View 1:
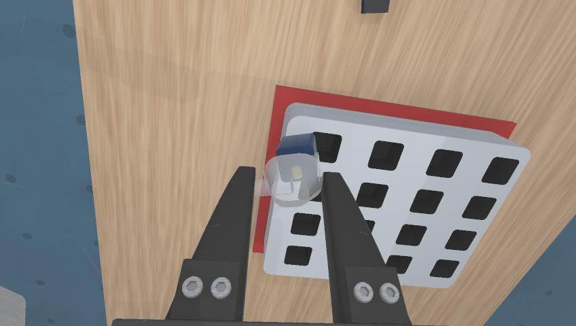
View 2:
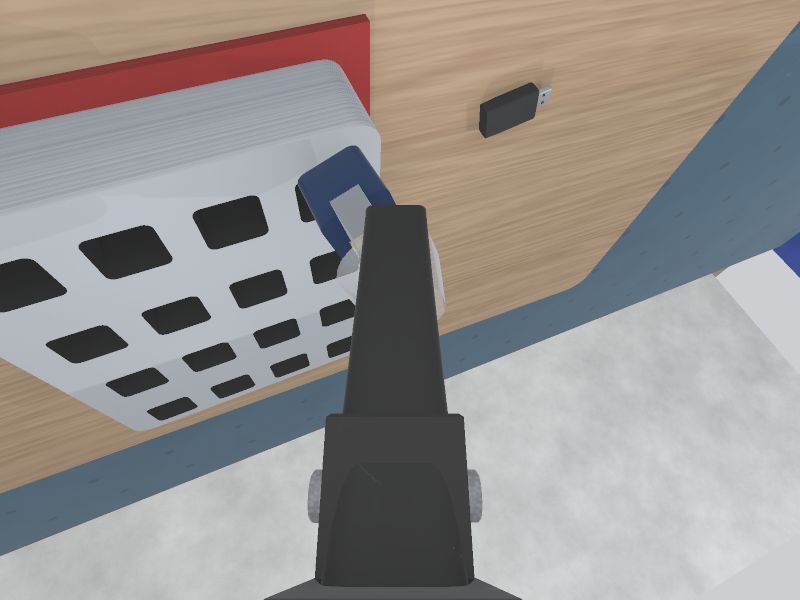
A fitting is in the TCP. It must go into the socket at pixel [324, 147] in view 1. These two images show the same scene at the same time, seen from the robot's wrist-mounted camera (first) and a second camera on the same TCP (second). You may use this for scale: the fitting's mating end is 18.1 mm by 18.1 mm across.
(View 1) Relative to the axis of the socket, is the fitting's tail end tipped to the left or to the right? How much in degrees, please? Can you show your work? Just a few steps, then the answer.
Tip at x=300, y=149
30 mm back along its center line: x=294, y=174
If it were straight, that would be at x=306, y=177
The difference has a component of 10.1 px to the left
At about 2.24 px/mm, that's 10.1 / 2.24 = 4.5 mm
Its tail end leans asin(4.5 / 30) = 9° that way, so its tip points to the right
Final answer: 9° left

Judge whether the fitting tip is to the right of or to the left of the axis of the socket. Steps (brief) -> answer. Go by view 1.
Tip at x=300, y=149, socket at x=324, y=147
Gap along the axis ≈ 10.1 mm
Pushed straight in, it lands at x=298, y=142
Its miss has a component of 22.8 px to the left
Scale that way ≈ 1.74 px/mm
Offset = 22.8 / 1.74 = 13.1 mm
Final answer: left

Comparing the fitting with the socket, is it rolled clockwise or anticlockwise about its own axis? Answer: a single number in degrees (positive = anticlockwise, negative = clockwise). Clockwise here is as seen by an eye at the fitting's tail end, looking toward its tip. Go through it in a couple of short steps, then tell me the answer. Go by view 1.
Across its tip, its midline runs from x=284, y=151 to x=315, y=148
Matched to the socket, that would run from x=284, y=146 to x=315, y=153
So it's rolled about 19° anticlockwise
Final answer: 19

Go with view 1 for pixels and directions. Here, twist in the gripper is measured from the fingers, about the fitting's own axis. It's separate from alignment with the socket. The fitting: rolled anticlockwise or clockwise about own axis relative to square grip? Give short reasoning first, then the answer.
Across its tip, its midline runs from x=284, y=151 to x=315, y=148
Square in the fingers, that would run from x=284, y=147 to x=315, y=152
So it's rolled about 15° anticlockwise
Final answer: anticlockwise

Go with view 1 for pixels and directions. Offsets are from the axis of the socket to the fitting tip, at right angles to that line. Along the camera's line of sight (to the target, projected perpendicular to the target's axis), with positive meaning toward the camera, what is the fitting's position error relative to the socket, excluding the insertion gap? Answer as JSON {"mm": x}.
{"mm": 8.1}

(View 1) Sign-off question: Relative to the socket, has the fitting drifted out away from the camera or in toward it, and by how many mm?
In toward the camera, 8.1 mm

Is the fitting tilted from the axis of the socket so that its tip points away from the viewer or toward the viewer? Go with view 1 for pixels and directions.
away
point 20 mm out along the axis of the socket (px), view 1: x=330, y=163
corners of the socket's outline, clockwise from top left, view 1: x=311, y=131, x=343, y=135, x=335, y=163, x=305, y=159
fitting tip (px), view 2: x=339, y=183
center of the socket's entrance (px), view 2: x=327, y=196
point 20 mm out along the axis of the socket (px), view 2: x=351, y=247
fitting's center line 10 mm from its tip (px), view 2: x=352, y=206
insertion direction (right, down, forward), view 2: [-0.40, -0.81, 0.43]
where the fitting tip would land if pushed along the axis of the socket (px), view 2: x=326, y=157

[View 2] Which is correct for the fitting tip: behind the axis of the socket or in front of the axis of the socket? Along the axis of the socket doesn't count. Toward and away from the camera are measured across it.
in front

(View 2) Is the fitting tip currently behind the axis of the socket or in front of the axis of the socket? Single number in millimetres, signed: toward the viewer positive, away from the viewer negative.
14.7
